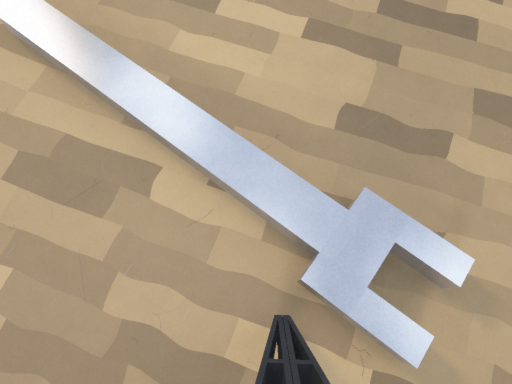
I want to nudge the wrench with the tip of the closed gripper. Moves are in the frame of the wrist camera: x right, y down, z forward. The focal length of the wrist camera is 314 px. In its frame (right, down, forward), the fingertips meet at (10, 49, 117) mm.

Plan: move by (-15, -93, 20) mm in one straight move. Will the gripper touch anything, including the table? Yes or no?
Yes
